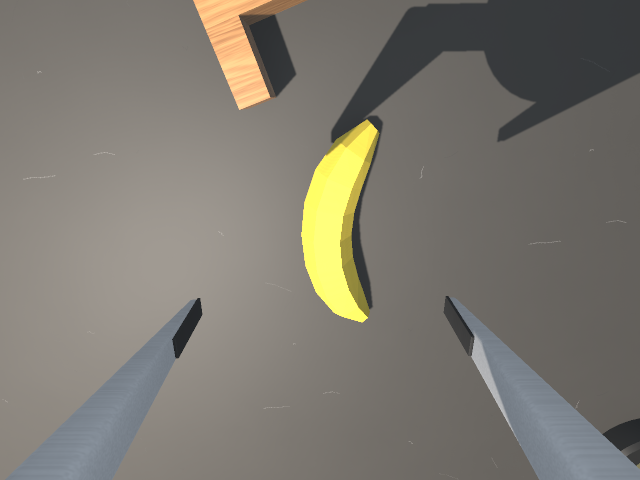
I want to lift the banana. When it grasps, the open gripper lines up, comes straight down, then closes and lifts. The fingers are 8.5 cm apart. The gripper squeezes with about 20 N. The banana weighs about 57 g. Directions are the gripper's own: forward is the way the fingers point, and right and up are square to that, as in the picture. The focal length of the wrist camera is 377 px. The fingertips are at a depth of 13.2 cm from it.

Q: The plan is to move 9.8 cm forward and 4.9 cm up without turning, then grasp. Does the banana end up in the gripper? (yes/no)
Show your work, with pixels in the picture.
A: Open fingertips: (243, 135) and (398, 134)
Their height above the table: 1.5 cm
Way in: clear.
The fingers overlap it by 0.2 cm from their tips.
They meet a corner or a slope.
That's too steep for friction to hold.
Answer: no

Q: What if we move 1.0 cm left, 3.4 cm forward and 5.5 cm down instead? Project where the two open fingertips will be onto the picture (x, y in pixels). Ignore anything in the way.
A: (215, 368) and (390, 367)

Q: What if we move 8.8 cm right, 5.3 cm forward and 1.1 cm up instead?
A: (417, 225) and (599, 223)

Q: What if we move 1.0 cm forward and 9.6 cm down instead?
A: (232, 476) and (416, 475)

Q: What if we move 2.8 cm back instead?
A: (172, 356) and (474, 354)
